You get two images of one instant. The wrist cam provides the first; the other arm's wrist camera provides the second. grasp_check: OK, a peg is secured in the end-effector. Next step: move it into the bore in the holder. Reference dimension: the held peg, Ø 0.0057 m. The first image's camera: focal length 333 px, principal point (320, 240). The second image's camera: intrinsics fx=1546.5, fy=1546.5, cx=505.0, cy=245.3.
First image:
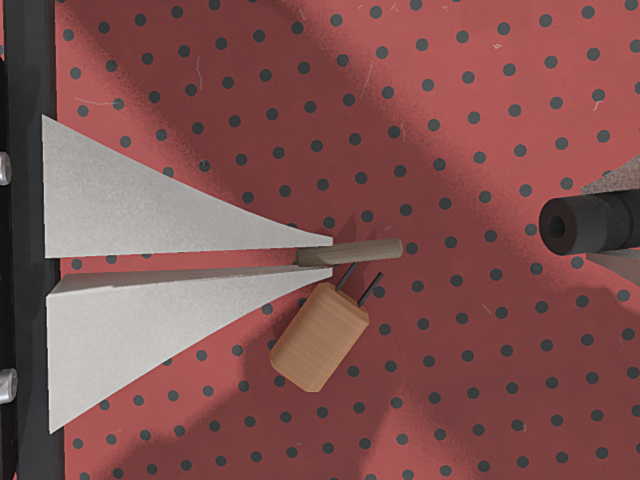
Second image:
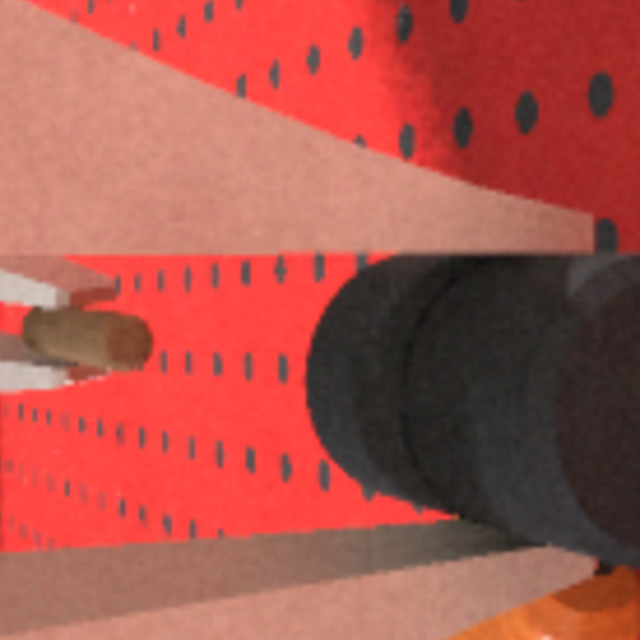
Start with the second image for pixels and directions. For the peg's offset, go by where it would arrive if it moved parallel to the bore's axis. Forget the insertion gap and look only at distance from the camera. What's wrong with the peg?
Too close to the camera.
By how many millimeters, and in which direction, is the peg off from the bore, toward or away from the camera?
5.2 mm toward the camera
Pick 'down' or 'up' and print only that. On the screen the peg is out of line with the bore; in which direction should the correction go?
up
